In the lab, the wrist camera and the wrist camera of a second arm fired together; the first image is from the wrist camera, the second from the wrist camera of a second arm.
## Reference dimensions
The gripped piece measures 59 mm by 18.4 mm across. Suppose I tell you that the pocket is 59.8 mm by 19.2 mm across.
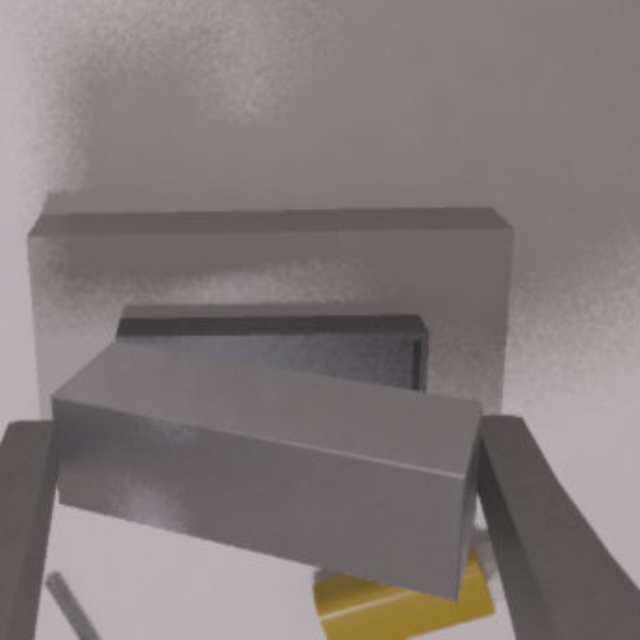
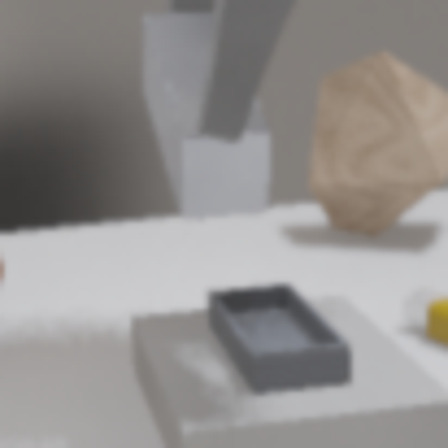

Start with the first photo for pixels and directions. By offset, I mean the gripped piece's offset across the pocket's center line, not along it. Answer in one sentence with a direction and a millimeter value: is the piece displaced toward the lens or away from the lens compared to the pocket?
It is displaced 14 mm toward the lens.

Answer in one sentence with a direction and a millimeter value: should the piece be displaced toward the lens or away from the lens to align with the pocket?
It should be displaced 14 mm away from the lens.

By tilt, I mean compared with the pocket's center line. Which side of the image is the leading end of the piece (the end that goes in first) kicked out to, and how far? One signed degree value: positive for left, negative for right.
-22°

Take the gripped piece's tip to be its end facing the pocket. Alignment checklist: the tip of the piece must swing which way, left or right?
left

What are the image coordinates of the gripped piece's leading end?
[283, 421]

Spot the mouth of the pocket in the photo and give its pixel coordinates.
[271, 385]

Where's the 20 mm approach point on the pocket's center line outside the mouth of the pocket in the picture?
[278, 436]

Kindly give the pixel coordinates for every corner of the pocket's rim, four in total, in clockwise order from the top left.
[122, 343], [421, 339], [417, 425], [127, 429]

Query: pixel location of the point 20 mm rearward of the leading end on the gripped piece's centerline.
[239, 492]

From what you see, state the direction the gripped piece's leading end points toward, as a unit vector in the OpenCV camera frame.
[0.39, -0.26, 0.88]

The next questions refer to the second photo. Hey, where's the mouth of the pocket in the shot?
[272, 314]

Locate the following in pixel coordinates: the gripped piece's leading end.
[201, 149]

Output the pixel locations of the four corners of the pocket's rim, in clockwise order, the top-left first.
[212, 291], [285, 283], [342, 342], [257, 351]

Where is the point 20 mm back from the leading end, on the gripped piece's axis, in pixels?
[202, 69]

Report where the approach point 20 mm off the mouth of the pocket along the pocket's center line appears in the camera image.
[268, 232]

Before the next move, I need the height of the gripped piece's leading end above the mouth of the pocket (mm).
41 mm

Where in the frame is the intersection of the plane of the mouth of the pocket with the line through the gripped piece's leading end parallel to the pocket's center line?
[213, 321]

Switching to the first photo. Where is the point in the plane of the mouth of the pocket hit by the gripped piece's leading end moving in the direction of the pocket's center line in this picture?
[269, 319]

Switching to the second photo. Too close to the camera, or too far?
Too close.

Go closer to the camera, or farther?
Farther.
